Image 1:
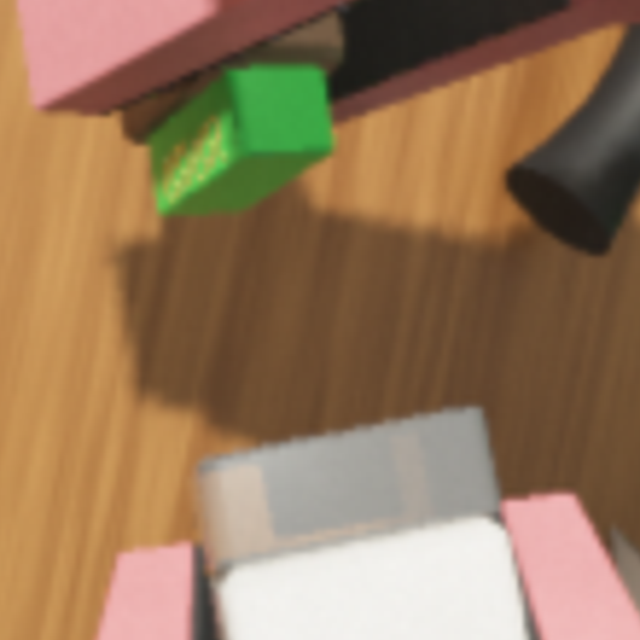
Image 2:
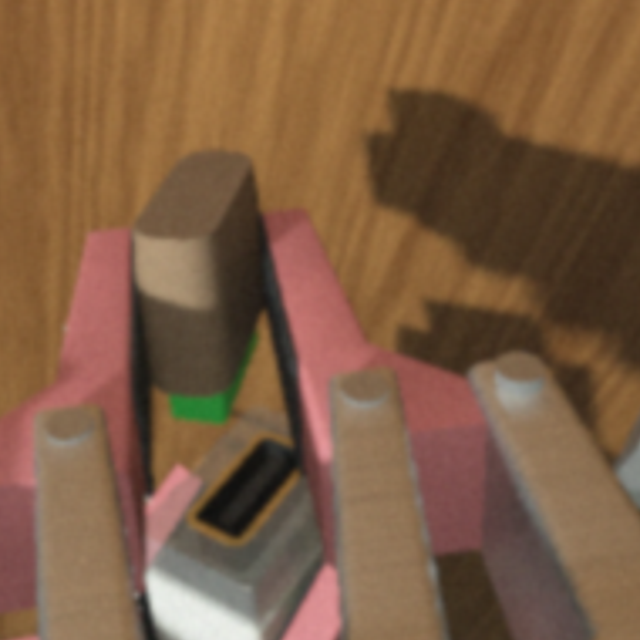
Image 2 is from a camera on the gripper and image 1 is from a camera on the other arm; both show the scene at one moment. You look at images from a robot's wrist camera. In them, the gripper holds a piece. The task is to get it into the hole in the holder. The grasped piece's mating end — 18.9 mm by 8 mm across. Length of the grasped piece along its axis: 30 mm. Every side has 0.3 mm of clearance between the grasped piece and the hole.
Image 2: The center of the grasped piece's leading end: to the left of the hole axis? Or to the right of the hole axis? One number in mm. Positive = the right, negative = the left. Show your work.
Leading end at [217, 376], hole at [252, 485]
Gap along the axis ≈ 20.9 mm
Pushed straight in, it lands at [232, 489]
Its miss has a component of 20.6 px to the left
Scale that way ≈ 6.67 px/mm
Offset = 20.6 / 6.67 = 3.1 mm
=> -3.1
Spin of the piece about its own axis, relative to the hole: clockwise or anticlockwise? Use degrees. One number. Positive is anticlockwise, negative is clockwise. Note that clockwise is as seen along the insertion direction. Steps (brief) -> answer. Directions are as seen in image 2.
Across its leading end, its midline runs from [190, 373] to [244, 379]
Matched to the hole, that would run from [194, 367] to [240, 385]
So it's rolled about 20° anticlockwise
=> 20
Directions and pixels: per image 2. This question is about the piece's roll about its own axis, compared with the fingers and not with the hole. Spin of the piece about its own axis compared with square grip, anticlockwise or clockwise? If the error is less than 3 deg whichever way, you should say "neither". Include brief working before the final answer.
Across its leading end, its midline runs from [190, 373] to [244, 379]
Square in the fingers, that would run from [189, 380] to [245, 373]
So it's rolled about 20° clockwise
=> clockwise
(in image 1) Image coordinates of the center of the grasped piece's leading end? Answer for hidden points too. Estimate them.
[243, 186]
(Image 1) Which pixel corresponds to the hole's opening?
[319, 444]
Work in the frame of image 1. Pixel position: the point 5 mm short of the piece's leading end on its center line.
[233, 124]
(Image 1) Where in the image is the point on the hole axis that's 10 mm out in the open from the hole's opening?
[295, 321]
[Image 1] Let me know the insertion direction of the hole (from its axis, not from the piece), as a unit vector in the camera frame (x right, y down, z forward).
[0.20, 0.98, -0.09]
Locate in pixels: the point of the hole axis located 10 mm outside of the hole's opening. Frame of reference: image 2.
[246, 433]
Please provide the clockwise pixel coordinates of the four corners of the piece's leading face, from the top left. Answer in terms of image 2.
[209, 333], [260, 338], [226, 426], [168, 419]
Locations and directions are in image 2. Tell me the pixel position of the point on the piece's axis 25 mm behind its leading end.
[199, 222]
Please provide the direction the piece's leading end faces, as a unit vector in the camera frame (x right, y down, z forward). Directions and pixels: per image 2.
[0.08, 0.91, 0.41]
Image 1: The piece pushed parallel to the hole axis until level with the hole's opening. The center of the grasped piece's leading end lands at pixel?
[294, 448]
